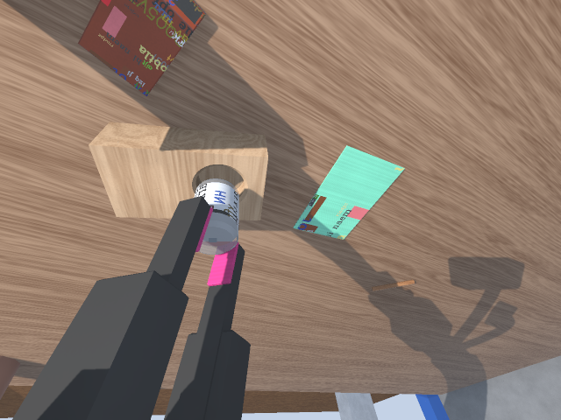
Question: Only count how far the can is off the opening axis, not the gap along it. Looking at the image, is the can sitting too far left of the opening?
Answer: Yes

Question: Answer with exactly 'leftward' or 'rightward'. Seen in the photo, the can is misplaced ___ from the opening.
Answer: leftward
